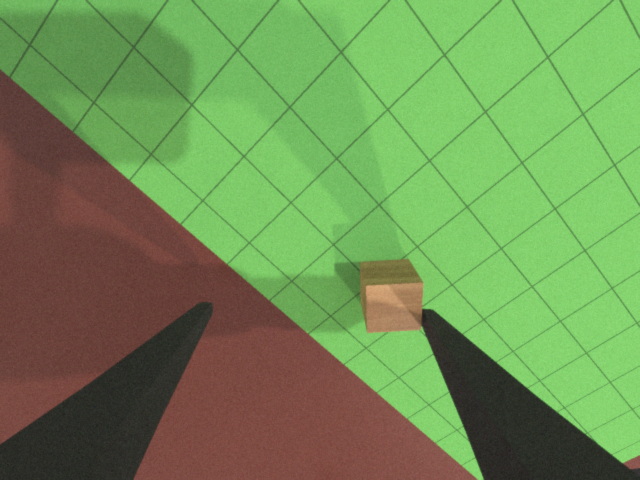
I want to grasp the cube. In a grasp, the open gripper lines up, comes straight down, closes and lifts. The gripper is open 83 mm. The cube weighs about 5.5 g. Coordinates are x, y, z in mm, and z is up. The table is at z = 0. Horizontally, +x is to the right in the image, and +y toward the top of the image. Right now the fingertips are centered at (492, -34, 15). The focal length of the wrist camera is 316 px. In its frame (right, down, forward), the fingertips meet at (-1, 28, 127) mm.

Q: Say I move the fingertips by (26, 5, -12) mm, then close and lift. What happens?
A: It's held firmly, and lifts cleanly.

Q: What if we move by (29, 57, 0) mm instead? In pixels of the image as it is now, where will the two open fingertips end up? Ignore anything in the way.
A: (277, 162) and (523, 170)

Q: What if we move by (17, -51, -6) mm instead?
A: (266, 392) and (440, 397)

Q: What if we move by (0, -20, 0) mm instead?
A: (218, 347) and (414, 353)
